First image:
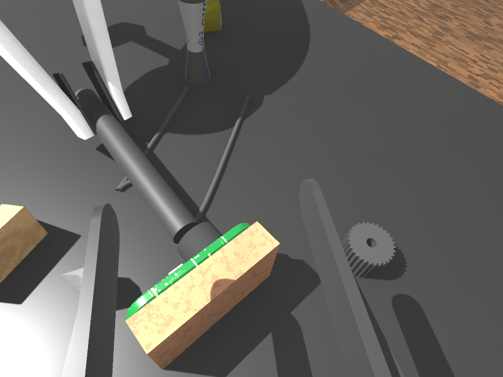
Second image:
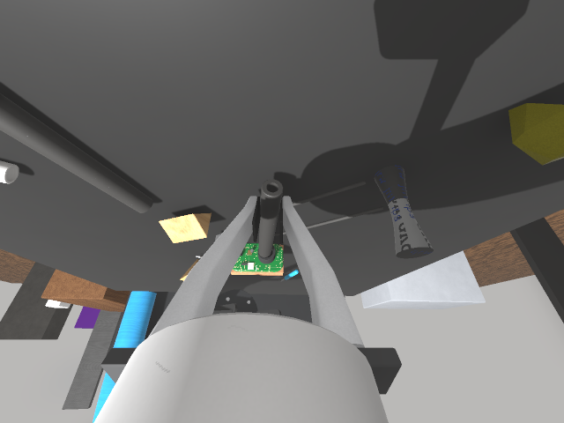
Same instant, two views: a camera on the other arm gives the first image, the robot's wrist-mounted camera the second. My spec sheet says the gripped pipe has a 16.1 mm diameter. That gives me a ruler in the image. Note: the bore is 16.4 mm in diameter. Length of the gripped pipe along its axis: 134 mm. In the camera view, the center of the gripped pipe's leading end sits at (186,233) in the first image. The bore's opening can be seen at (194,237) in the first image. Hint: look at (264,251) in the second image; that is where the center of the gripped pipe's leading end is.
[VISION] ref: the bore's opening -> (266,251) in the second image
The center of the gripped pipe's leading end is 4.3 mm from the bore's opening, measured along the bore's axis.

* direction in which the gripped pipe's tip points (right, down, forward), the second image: [-0.11, 0.51, 0.86]

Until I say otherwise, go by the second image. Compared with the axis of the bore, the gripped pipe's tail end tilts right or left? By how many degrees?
right, 3°

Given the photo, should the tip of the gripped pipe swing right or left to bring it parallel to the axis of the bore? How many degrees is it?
right, 3°
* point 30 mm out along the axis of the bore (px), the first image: (163,201)
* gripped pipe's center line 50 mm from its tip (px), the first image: (141,173)

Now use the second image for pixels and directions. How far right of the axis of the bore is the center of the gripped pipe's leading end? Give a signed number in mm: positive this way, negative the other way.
-2
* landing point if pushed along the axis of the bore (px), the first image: (191,238)
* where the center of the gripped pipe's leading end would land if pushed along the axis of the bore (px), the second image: (264,252)
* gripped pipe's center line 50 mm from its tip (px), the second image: (266,234)
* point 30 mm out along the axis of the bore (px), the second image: (266,242)
